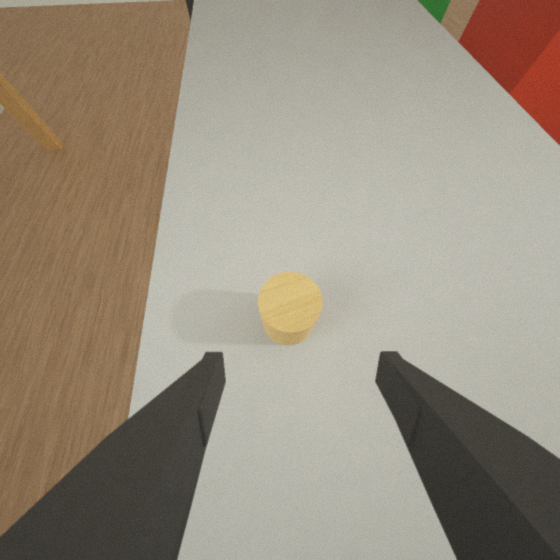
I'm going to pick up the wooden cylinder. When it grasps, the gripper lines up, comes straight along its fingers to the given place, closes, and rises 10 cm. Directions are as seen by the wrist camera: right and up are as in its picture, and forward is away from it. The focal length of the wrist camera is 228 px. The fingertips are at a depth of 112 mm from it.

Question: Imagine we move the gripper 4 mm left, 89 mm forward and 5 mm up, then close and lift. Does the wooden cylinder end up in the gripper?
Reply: Yes.
